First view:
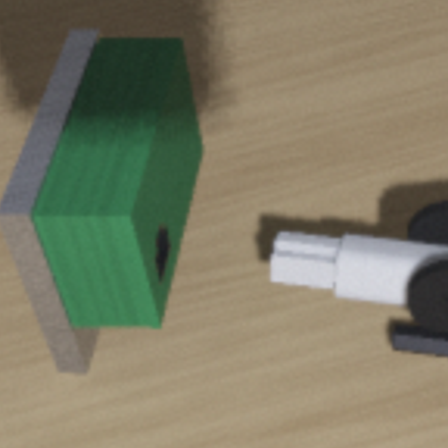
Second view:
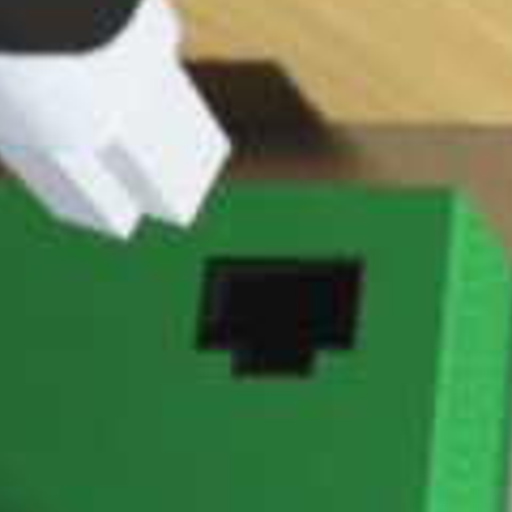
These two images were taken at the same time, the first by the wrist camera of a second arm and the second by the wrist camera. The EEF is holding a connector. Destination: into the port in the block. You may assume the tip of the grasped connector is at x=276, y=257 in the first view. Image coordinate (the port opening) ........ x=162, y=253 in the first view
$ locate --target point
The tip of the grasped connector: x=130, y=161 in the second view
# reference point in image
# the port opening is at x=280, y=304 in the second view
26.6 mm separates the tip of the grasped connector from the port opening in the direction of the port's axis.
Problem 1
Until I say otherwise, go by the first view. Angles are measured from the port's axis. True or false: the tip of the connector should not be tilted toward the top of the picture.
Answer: True
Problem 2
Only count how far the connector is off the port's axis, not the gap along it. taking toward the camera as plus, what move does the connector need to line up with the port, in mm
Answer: +1.9 mm
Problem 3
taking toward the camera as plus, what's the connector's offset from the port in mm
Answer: -1.9 mm
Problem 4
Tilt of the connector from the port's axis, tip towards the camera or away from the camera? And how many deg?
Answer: Away, 1°
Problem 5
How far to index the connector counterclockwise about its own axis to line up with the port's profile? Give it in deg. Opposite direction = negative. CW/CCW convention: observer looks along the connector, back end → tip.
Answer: 17
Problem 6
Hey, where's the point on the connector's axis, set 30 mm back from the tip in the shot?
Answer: x=402, y=272
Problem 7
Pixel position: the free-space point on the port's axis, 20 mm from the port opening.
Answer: x=247, y=254
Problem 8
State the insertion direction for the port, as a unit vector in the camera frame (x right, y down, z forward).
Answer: [-1.00, -0.02, 0.06]
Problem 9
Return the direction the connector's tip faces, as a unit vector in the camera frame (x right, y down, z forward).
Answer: [-0.99, -0.13, 0.08]
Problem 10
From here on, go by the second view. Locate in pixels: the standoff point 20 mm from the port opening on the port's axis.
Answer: x=181, y=219
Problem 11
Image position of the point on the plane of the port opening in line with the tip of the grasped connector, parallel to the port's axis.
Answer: x=271, y=284
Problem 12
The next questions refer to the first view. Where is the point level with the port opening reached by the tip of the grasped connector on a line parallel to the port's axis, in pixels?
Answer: x=165, y=255
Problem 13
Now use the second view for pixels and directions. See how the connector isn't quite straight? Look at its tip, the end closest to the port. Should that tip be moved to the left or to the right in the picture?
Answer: Right
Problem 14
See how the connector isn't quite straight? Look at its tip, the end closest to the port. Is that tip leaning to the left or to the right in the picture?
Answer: Left
